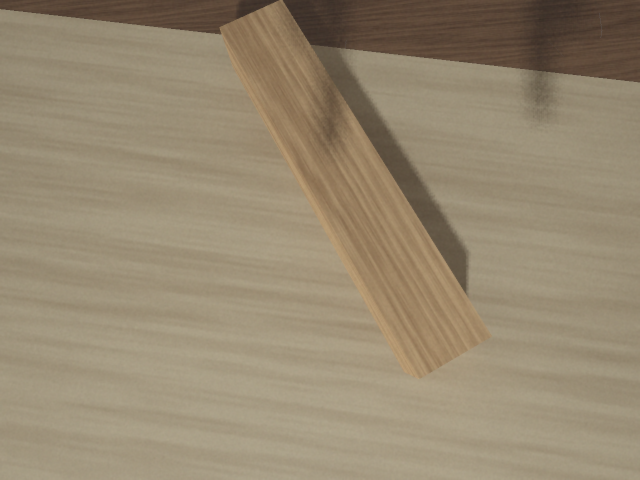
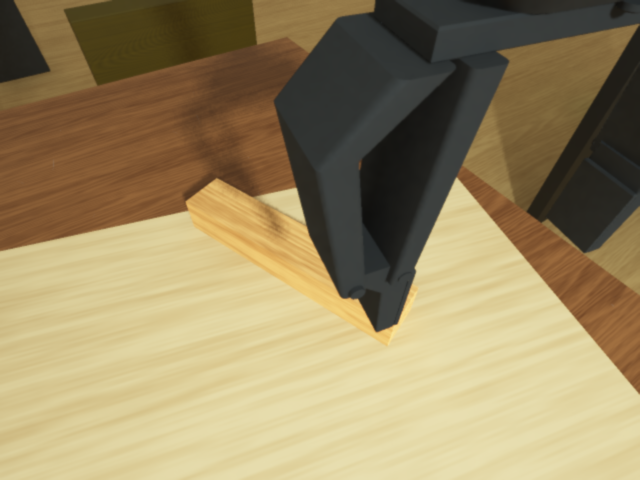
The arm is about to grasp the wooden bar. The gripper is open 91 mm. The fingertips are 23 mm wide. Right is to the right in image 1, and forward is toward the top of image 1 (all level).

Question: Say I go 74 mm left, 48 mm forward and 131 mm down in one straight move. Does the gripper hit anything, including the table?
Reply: Yes.
